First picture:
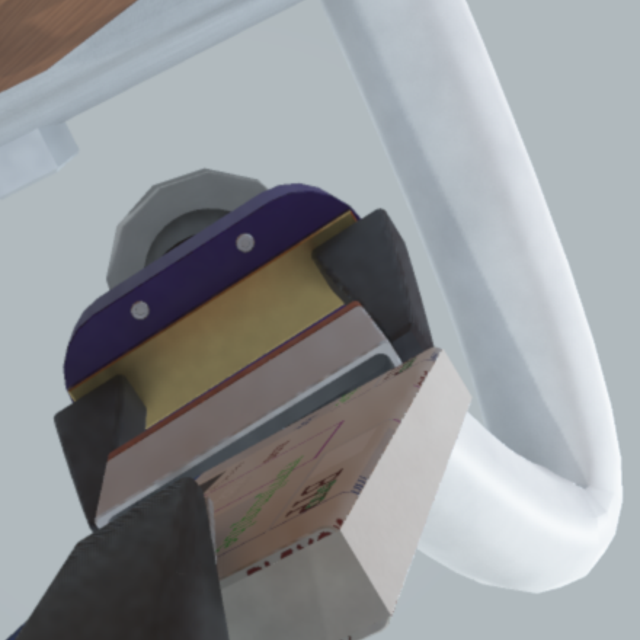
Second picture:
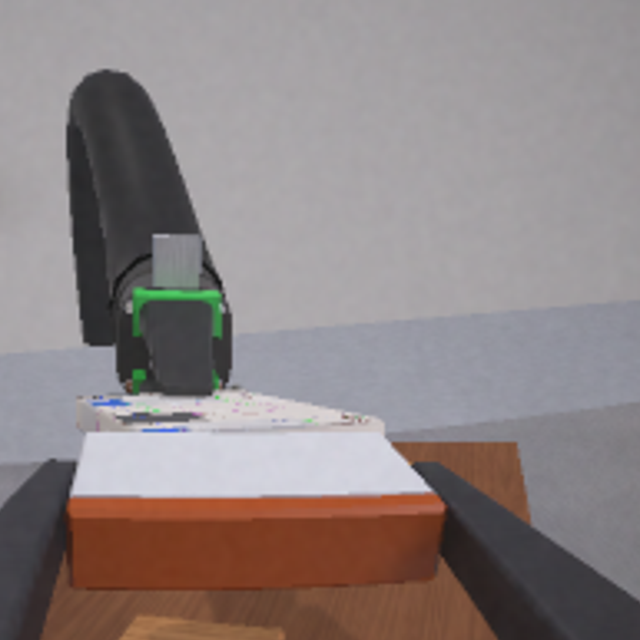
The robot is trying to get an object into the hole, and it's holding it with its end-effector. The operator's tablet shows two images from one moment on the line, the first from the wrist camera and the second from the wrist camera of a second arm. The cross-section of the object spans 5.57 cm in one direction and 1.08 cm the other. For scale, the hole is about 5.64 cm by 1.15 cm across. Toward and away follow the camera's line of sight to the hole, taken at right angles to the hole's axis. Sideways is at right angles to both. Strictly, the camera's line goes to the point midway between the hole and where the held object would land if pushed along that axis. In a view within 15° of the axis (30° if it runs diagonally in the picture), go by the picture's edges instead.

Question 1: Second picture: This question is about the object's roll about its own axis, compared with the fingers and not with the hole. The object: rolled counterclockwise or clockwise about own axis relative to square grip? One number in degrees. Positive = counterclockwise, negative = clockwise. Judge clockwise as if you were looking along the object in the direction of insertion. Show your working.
Across its tip, its midline runs from (270, 475) to (270, 425)
Square in the fingers, that would run from (271, 475) to (270, 425)
So it's rolled about 1° counterclockwise
Answer: 1

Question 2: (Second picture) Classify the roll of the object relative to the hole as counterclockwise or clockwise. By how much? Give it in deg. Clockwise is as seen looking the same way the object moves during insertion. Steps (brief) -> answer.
Across its tip, its midline runs from (270, 475) to (270, 425)
Matched to the hole, that would run from (270, 475) to (270, 425)
So it's rolled about 0°
Answer: 0 degrees

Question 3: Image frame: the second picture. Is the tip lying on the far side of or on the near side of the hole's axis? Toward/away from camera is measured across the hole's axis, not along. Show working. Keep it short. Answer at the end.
Tip at (270, 450), hole at (235, 465)
Gap along the axis ≈ 8.5 mm
Pushed straight in, it lands at (277, 465)
Its miss has a component of 14.3 px to the far side
Scale that way ≈ 4.62 px/mm
Offset = 14.3 / 4.62 = 3.1 mm
Answer: Far side

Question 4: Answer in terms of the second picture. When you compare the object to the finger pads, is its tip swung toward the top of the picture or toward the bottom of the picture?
Up

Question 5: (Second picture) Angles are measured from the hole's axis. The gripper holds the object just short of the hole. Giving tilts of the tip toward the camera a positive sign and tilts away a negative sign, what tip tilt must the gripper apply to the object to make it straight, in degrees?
-5°

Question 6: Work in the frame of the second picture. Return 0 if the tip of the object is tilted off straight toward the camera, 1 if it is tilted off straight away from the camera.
0

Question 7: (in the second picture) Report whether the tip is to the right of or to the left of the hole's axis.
Right

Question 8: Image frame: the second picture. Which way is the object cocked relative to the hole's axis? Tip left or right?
Right

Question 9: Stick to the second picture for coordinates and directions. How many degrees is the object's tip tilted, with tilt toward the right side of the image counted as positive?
17°
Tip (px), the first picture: (306, 453)
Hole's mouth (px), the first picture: (259, 464)
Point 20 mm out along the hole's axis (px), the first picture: (266, 504)
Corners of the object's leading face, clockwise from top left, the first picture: (153, 500), (439, 343), (475, 402), (186, 554)
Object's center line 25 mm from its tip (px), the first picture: (270, 500)
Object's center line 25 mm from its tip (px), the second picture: (229, 435)
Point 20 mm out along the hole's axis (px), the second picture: (225, 434)
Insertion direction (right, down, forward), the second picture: [0.04, 0.20, -0.98]
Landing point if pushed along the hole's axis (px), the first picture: (302, 438)

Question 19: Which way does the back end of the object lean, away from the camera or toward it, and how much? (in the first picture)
Toward the camera, 6 degrees.

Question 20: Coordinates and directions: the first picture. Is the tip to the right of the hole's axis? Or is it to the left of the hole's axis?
Right

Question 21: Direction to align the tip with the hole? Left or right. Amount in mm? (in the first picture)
8.0 mm left
